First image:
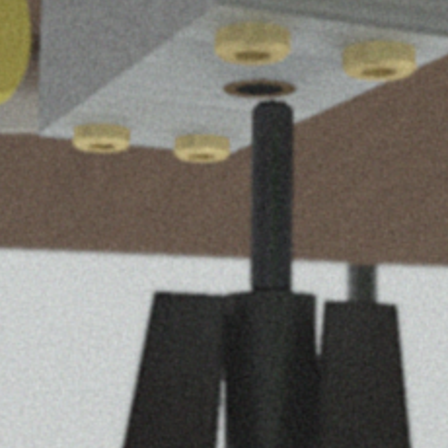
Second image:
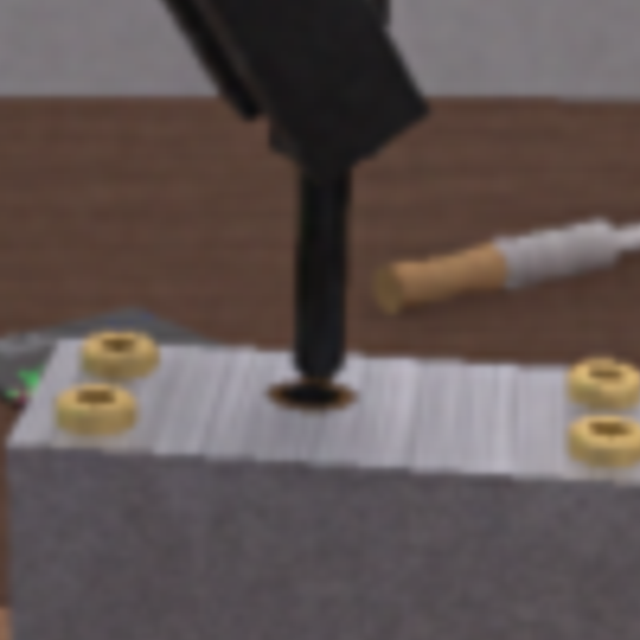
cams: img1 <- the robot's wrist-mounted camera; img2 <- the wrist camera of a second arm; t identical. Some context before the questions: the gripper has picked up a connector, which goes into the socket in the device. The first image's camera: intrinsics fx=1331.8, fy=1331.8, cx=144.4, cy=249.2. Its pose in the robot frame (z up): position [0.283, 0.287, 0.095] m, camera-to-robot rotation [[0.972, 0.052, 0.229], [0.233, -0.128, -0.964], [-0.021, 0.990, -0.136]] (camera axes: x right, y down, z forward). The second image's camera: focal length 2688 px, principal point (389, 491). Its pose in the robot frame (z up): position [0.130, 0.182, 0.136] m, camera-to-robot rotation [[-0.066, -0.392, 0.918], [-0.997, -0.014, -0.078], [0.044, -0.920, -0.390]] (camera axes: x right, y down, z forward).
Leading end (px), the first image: (272, 103)
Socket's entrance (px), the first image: (259, 89)
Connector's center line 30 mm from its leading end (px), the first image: (270, 426)
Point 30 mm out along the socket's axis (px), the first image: (256, 413)
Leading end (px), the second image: (317, 374)
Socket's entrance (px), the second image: (311, 395)
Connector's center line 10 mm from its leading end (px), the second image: (322, 250)
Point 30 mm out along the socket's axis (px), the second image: (325, 6)
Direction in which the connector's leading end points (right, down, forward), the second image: [-0.04, 0.92, 0.39]
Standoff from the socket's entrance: 1 mm
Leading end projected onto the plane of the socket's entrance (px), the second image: (317, 388)
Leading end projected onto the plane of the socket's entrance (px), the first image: (272, 91)

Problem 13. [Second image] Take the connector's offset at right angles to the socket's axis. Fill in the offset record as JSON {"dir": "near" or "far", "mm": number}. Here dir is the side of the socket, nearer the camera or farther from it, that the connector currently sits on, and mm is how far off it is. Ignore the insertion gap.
{"dir": "far", "mm": 2}

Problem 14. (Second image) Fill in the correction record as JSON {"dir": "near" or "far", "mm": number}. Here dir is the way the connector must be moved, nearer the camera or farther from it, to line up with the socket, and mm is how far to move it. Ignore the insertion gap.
{"dir": "near", "mm": 2}

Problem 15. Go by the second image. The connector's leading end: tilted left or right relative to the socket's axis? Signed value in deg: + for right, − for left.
0

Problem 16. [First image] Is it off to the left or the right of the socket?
right
